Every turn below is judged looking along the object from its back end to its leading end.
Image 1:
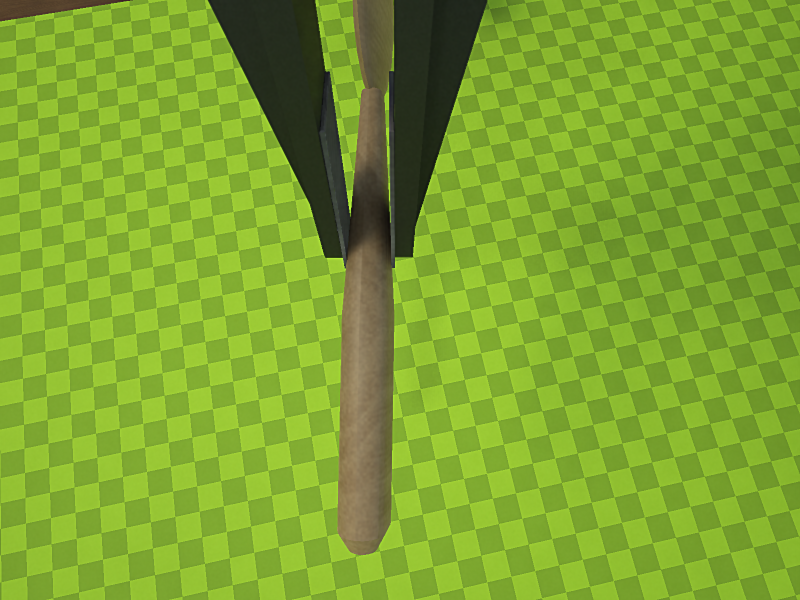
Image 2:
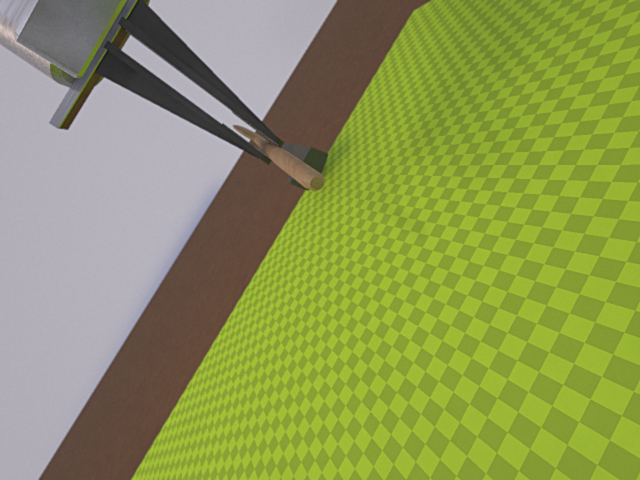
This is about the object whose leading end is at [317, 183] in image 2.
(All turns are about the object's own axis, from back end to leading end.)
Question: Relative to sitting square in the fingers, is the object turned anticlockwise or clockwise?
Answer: clockwise
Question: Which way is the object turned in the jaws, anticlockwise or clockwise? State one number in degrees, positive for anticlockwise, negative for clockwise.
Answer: -12
